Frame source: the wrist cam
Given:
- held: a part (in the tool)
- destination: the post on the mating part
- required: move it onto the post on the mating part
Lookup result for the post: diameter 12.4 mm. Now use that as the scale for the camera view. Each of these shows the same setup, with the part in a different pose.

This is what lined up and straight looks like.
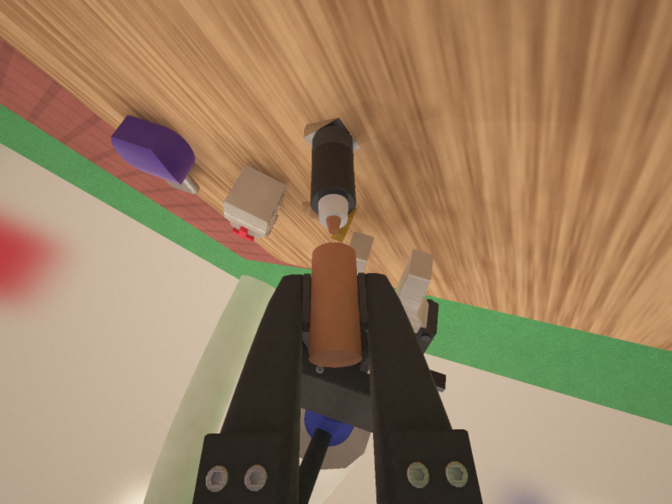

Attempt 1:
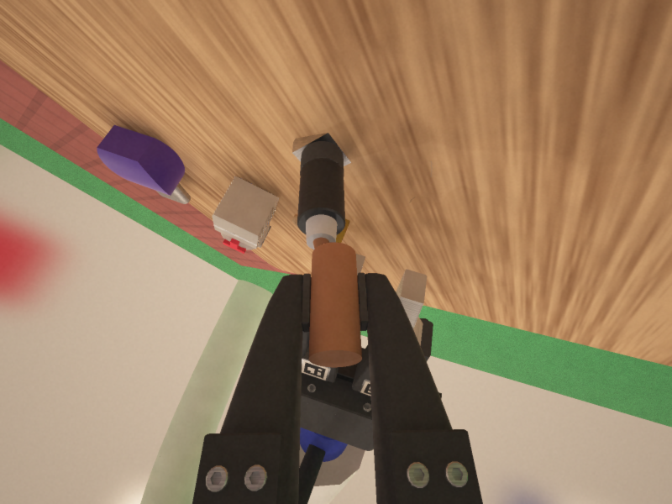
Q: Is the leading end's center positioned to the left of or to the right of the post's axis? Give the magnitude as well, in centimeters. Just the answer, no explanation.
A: 0.48 cm right
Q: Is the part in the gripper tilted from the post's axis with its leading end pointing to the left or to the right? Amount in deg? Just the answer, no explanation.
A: 0.0°
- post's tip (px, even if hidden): [321, 254]
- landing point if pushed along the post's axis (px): [333, 254]
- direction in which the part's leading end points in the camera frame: [-0.01, -0.82, 0.58]

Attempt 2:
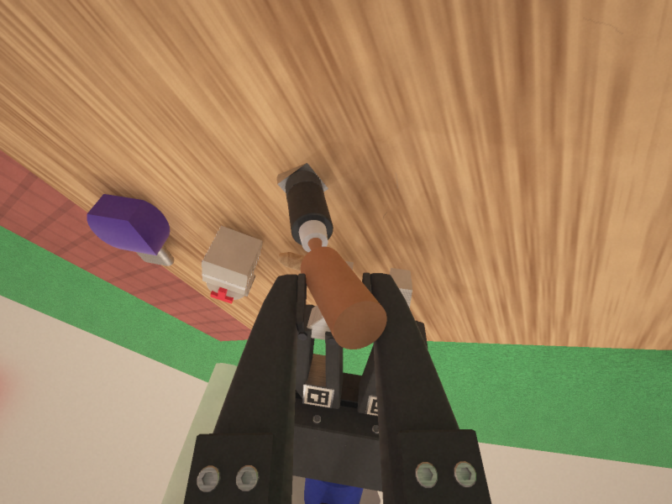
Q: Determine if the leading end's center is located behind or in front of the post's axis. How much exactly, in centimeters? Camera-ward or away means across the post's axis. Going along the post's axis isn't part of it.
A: 0.46 cm in front
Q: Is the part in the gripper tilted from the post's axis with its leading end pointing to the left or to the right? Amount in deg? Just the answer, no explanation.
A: 11.0° left
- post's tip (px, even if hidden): [316, 251]
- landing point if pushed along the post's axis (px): [316, 243]
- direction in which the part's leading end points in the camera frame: [-0.32, -0.40, 0.86]

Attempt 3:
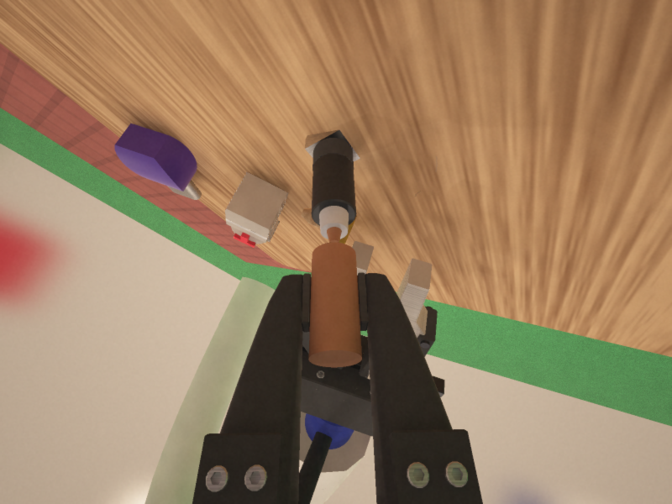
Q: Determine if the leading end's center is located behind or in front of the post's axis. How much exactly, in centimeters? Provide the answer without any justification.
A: 0.50 cm in front
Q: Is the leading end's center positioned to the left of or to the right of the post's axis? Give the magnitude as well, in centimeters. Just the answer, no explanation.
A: 0.02 cm left
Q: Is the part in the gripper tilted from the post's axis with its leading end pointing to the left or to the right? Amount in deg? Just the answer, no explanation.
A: 0.0°
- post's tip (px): [334, 242]
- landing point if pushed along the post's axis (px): [333, 235]
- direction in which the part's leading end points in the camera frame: [-0.01, -0.82, 0.58]

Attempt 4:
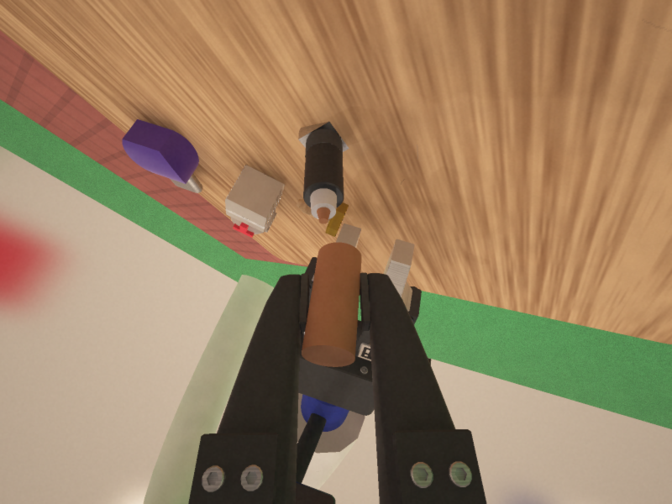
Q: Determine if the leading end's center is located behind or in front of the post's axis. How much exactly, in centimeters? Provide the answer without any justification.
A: 1.05 cm in front
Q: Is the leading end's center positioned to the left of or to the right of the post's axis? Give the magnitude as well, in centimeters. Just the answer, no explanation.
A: 0.65 cm right
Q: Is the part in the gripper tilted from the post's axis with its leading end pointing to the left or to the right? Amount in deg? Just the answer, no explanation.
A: 6.5° right
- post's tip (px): [323, 221]
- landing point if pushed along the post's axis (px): [338, 204]
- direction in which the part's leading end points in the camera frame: [0.10, -0.78, 0.62]

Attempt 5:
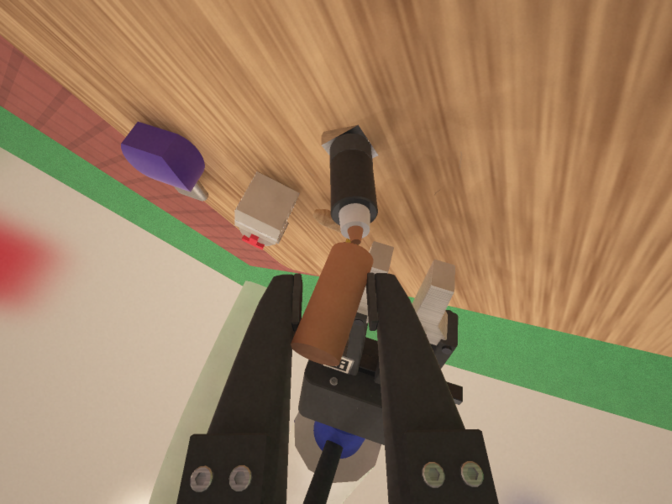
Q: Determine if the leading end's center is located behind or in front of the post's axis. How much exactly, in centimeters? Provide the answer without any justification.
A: 0.06 cm behind
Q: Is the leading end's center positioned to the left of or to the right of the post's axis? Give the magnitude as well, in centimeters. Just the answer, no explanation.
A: 0.16 cm left
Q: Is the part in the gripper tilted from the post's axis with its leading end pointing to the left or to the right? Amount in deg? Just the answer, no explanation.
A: 20.1° right
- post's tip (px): [356, 242]
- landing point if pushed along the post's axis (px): [351, 243]
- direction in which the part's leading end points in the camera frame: [0.33, -0.79, 0.52]

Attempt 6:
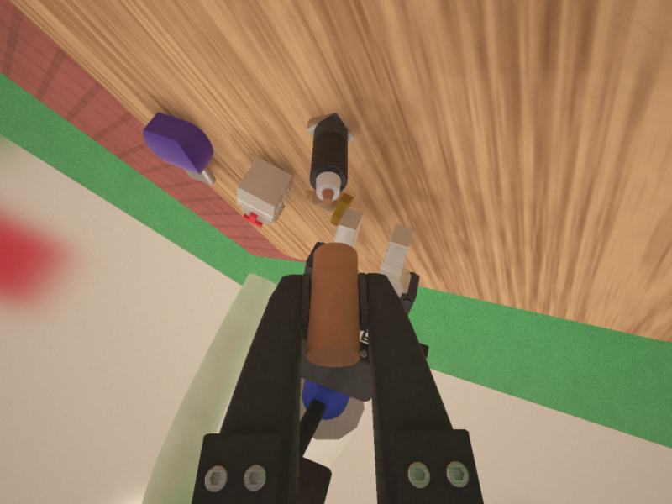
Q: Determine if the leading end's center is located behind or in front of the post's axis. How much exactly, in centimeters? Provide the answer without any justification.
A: 1.30 cm in front
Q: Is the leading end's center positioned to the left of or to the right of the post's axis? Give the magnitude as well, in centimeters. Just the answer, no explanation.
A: 0.43 cm right
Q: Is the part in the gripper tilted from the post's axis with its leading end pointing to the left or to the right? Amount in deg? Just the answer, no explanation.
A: 0.0°
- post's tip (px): [327, 201]
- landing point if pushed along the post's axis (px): [337, 180]
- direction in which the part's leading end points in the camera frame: [0.02, -0.79, 0.61]

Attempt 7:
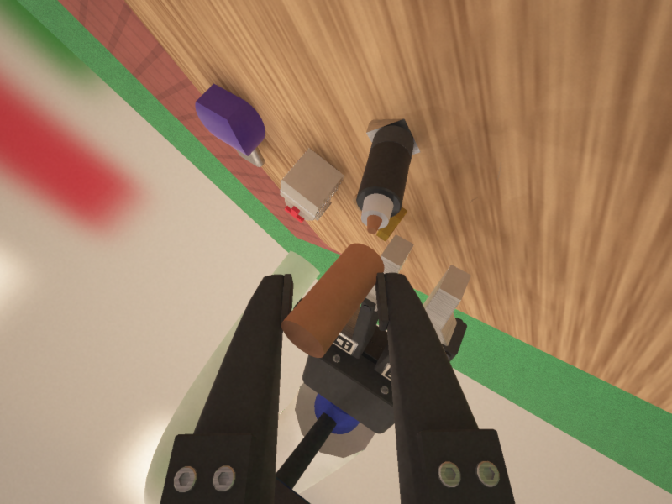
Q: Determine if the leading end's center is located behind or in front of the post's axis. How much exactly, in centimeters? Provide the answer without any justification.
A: 0.00 cm
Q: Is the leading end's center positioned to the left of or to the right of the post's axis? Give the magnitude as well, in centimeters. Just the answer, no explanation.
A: 0.01 cm right
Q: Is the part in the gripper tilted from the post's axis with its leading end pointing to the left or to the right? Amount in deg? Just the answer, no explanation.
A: 19.5° right
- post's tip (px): [371, 230]
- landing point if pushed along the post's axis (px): [372, 230]
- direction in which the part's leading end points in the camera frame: [0.55, -0.61, 0.57]
